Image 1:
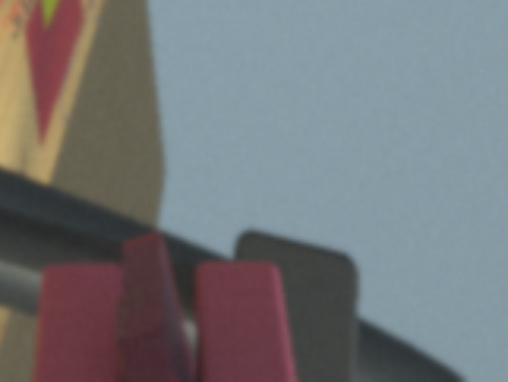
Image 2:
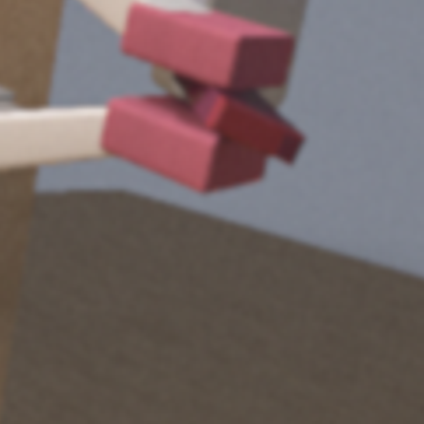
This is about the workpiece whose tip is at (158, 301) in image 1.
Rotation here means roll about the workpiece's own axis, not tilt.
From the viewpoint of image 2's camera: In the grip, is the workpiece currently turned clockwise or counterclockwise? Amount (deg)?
15 degrees clockwise
